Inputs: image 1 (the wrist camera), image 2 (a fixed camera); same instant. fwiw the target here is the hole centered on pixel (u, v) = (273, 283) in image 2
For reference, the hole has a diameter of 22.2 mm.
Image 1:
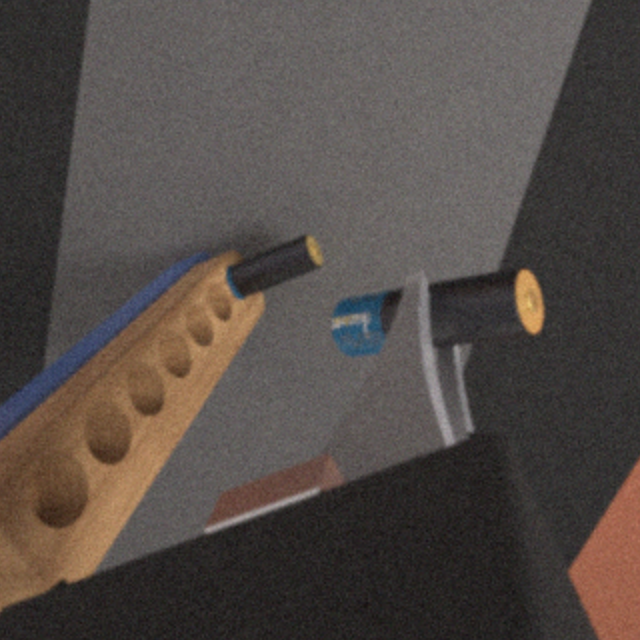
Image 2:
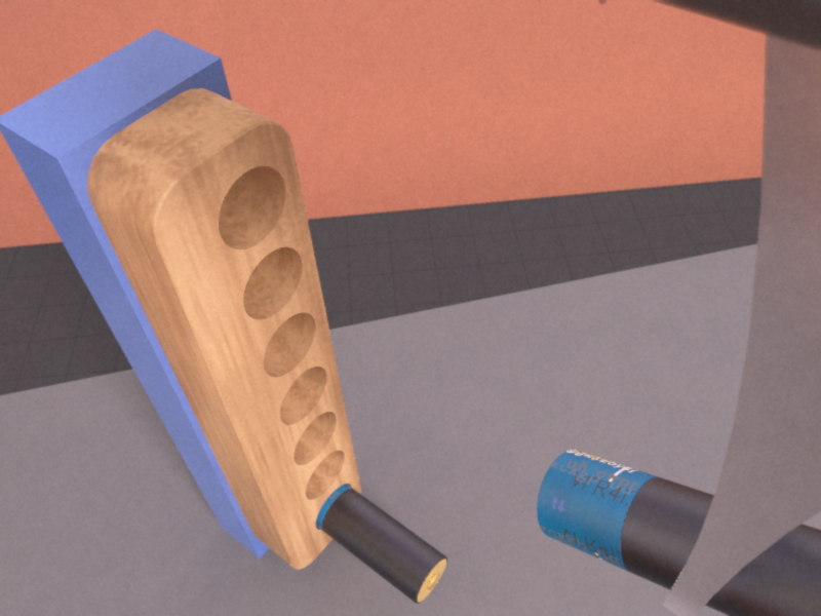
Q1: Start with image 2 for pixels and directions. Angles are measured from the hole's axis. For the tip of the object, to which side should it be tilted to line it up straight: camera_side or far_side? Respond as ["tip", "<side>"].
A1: ["tip", "camera_side"]

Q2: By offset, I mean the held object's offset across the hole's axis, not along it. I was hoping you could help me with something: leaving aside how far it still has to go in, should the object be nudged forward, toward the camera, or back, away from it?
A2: forward

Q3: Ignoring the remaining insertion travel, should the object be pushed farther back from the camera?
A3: No.

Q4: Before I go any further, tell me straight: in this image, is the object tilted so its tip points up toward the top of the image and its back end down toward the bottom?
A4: No

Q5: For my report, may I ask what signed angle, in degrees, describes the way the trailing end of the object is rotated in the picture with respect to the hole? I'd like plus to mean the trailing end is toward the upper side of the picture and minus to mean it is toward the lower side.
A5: +11°

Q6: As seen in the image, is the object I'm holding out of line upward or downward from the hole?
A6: downward

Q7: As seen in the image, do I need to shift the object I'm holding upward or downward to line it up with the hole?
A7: upward

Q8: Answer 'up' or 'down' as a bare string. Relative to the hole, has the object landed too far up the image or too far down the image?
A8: down
